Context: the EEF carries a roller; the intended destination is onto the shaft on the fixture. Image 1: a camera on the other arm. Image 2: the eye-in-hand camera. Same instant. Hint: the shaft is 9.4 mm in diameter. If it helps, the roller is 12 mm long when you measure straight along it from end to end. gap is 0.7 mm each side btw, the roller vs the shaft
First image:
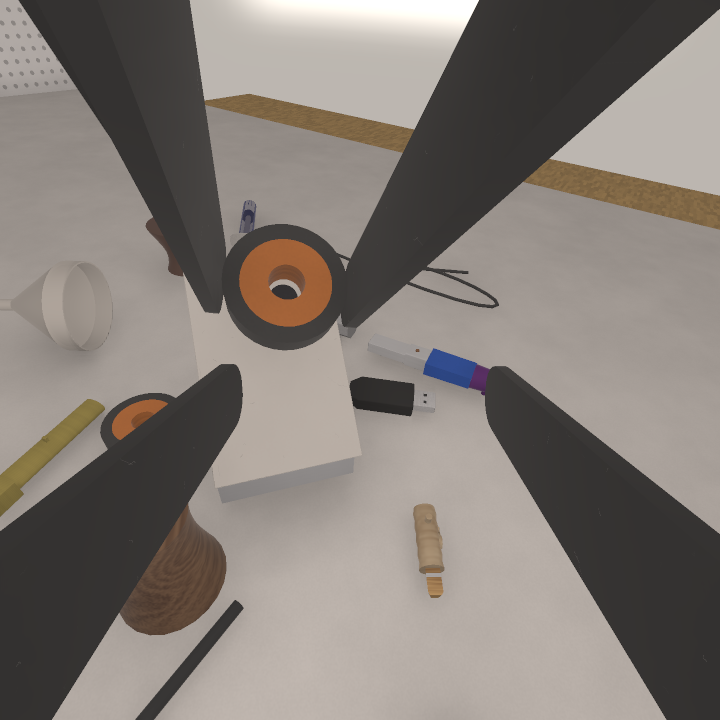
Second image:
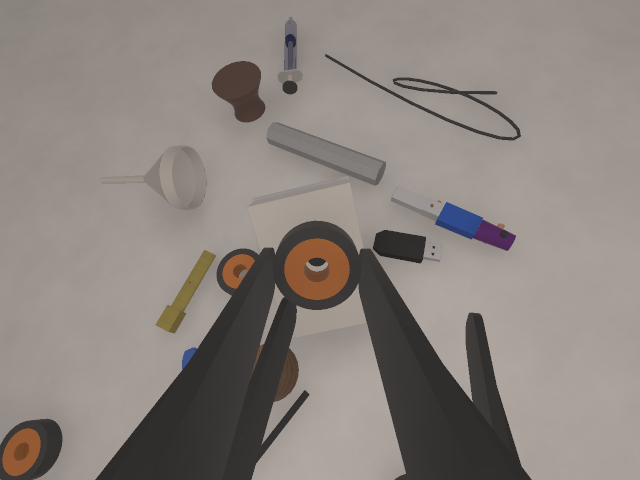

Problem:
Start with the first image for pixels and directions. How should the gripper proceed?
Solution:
It's lined up and straight, so slide it straight on.
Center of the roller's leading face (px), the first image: (284, 295)
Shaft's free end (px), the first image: (283, 298)
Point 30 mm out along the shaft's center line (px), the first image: (290, 263)
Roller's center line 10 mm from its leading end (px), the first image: (286, 284)
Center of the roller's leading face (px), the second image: (317, 260)
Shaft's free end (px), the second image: (317, 256)
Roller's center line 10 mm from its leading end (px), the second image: (316, 268)
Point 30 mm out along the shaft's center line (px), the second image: (316, 282)
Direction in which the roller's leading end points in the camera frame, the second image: [0.00, -0.28, 0.96]
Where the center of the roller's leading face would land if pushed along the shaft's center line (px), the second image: (317, 257)
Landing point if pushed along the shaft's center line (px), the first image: (283, 298)

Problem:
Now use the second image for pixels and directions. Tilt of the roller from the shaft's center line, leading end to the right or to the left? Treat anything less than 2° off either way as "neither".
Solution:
neither
